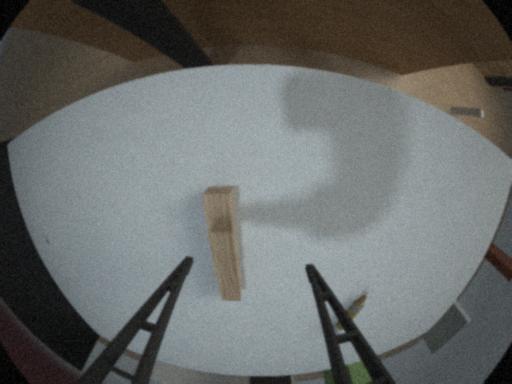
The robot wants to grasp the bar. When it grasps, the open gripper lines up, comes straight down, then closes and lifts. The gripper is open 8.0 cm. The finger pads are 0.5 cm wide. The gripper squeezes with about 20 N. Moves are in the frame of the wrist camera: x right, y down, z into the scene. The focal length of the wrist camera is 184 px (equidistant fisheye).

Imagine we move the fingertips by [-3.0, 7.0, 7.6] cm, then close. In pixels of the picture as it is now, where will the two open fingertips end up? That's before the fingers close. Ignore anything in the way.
[195, 288] and [260, 295]

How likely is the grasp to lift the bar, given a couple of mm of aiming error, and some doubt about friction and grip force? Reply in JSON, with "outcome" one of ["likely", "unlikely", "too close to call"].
{"outcome": "likely"}
